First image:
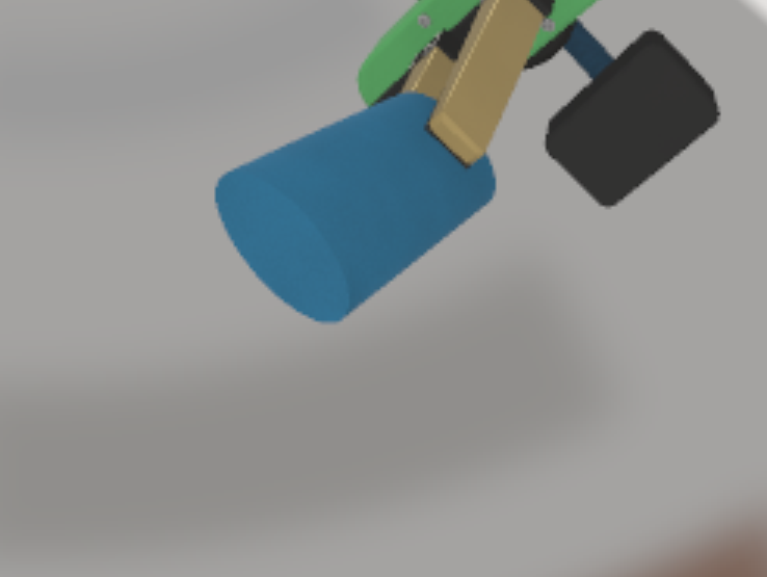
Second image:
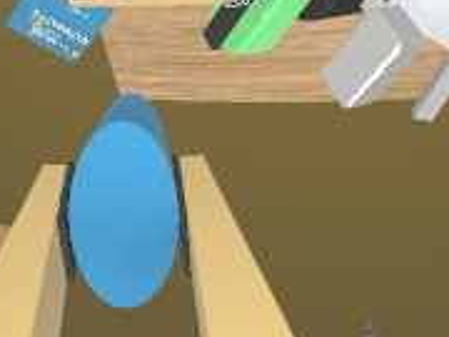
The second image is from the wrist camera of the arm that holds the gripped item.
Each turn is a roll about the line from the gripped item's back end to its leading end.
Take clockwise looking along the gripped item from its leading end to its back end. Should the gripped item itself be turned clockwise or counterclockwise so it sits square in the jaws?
clockwise
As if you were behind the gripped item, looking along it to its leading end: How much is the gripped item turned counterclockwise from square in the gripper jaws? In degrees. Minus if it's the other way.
-4
